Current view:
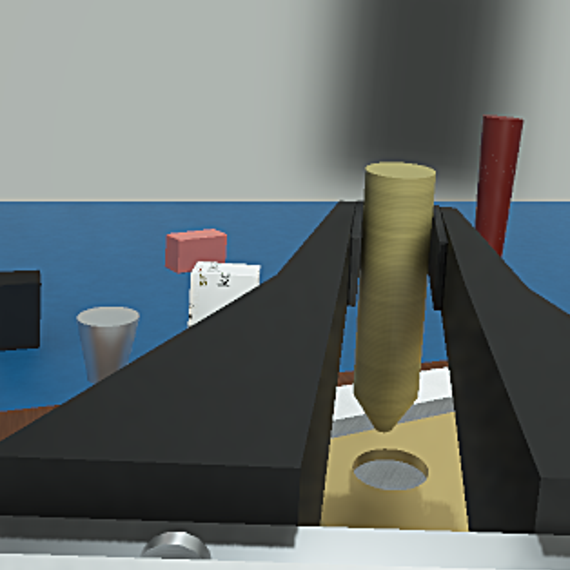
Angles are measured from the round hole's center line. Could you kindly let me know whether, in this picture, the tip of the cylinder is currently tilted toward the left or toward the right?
The tip is tilted toward the right.
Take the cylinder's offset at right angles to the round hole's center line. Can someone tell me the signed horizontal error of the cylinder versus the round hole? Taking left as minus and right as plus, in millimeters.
-2.6 mm
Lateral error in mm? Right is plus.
-2.6 mm
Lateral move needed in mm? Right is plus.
2.6 mm
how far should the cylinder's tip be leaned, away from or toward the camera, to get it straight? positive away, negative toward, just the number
-4°
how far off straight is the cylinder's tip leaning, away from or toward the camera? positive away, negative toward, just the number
+4°
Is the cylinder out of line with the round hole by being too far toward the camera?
No
